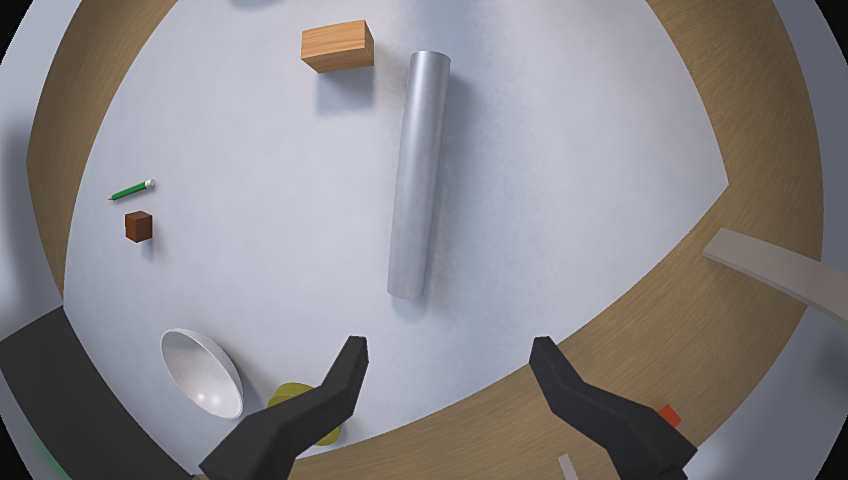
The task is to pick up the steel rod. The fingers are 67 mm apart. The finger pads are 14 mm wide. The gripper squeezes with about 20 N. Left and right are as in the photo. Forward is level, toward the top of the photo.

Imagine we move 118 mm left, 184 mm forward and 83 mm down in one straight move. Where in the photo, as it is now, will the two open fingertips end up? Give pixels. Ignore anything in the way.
(241, 37) and (319, 17)

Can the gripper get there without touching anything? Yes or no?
Yes

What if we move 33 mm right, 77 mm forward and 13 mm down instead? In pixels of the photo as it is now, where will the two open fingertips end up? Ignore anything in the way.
(453, 151) and (608, 165)

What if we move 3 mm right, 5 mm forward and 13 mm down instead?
(378, 323) and (529, 324)

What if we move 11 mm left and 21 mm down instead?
(352, 323) and (495, 327)

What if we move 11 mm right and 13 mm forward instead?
(391, 324) and (559, 322)
